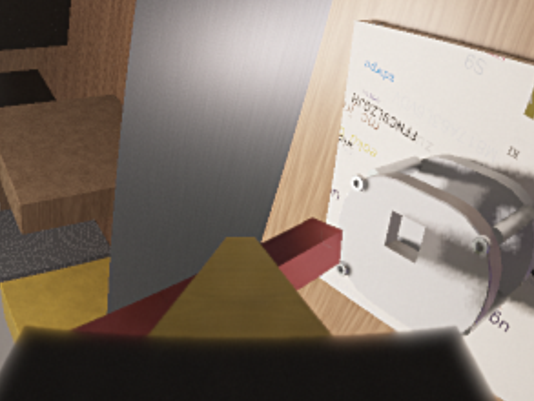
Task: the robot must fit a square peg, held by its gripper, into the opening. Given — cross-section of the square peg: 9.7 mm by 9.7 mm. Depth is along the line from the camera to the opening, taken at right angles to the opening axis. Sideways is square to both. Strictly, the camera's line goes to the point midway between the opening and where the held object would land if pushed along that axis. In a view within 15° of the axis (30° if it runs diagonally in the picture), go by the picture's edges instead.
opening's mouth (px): (403, 237)
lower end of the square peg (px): (326, 240)
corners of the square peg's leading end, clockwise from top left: (312, 217), (343, 229), (339, 263), (310, 250)
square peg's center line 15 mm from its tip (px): (285, 263)
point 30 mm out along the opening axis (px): (321, 274)
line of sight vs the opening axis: 41 degrees
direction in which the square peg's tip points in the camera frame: [0.72, -0.18, 0.67]
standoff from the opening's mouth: 17.7 mm
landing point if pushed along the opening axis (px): (371, 221)
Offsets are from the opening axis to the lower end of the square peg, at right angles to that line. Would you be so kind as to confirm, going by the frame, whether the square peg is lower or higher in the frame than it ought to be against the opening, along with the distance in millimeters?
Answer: Higher, 7.2 mm
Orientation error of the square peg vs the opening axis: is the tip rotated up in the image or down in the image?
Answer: up
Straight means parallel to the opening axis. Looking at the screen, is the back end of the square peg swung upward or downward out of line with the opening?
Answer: downward
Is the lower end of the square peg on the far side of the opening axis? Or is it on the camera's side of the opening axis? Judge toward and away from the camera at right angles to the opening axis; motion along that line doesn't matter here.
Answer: far side
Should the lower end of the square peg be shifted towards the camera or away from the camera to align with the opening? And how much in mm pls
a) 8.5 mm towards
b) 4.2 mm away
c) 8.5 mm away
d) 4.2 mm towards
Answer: a
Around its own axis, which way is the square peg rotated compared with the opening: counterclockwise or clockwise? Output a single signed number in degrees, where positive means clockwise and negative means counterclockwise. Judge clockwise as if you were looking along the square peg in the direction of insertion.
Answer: -4
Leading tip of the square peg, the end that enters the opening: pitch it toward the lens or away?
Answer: Toward the lens
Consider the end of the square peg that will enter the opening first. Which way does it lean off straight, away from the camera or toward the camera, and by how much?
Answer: Away from the camera, 4°
